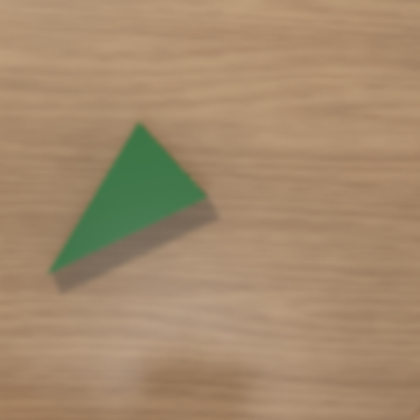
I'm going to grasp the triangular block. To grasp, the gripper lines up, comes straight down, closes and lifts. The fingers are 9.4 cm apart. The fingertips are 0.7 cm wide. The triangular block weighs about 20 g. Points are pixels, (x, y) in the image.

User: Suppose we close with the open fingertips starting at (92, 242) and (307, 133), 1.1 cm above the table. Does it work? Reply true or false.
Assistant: false
